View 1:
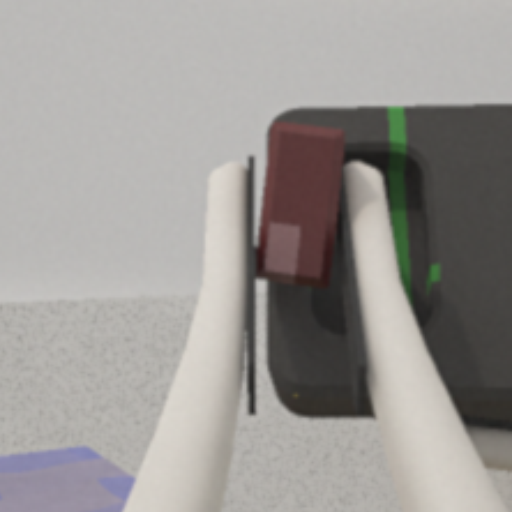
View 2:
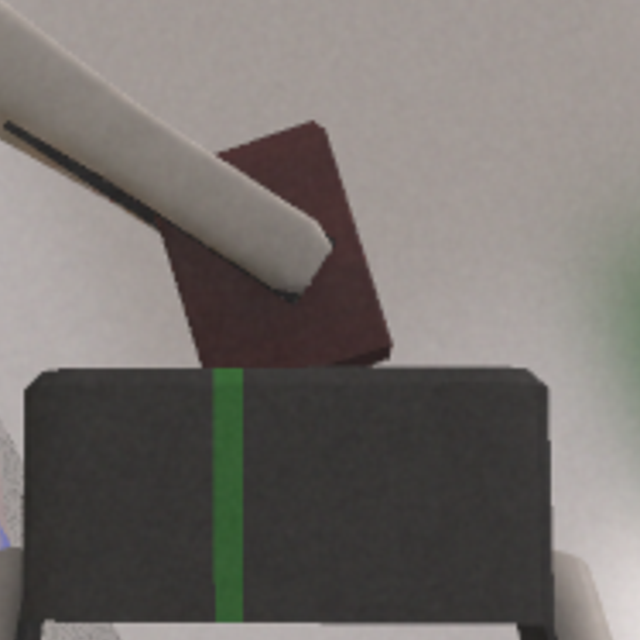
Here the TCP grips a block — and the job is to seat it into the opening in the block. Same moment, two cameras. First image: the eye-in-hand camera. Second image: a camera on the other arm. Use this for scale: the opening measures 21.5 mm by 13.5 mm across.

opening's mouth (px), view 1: (368,237)
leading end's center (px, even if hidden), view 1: (293,208)
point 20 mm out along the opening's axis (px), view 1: (372,177)
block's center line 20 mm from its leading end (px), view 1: (300,203)
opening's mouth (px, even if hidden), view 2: (277,403)
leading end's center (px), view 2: (307,385)
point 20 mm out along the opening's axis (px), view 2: (276,150)
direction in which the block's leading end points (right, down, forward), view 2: [0.29, 0.96, -0.06]
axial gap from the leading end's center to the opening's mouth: 0.24 cm
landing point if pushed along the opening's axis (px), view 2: (307,414)
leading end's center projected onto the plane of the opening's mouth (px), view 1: (294,214)
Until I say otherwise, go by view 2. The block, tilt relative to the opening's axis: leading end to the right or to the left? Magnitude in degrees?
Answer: right, 17°
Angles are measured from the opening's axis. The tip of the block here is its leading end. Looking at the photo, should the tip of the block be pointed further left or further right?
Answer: It should be pointed further left.
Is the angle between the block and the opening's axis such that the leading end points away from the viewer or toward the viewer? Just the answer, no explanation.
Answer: away
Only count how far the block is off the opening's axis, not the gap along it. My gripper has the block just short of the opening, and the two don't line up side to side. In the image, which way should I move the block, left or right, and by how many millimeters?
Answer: Left, 2.4 mm
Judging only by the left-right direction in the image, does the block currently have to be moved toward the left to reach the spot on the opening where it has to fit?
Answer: Yes
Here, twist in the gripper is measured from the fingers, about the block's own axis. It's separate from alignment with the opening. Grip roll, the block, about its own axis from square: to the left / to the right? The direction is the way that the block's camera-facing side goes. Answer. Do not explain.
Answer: left
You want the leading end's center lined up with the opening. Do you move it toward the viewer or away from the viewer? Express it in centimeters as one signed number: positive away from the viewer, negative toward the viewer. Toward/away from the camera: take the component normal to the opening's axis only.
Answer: -0.85
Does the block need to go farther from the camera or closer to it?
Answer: Closer to the camera, by 8.5 mm.
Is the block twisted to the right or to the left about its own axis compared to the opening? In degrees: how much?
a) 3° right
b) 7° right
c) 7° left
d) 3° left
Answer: c
